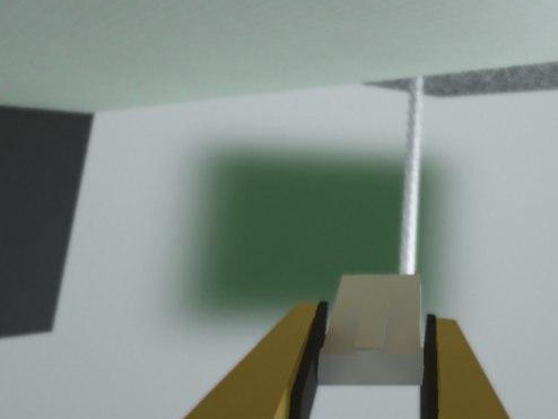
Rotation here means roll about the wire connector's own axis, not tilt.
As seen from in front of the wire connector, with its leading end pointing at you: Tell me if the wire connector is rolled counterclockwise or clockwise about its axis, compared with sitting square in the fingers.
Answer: clockwise

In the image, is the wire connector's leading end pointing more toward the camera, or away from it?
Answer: away

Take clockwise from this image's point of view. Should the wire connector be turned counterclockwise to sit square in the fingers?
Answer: no

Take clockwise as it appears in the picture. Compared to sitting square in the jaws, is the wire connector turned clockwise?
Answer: no

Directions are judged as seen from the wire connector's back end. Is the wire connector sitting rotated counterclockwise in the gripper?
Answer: yes
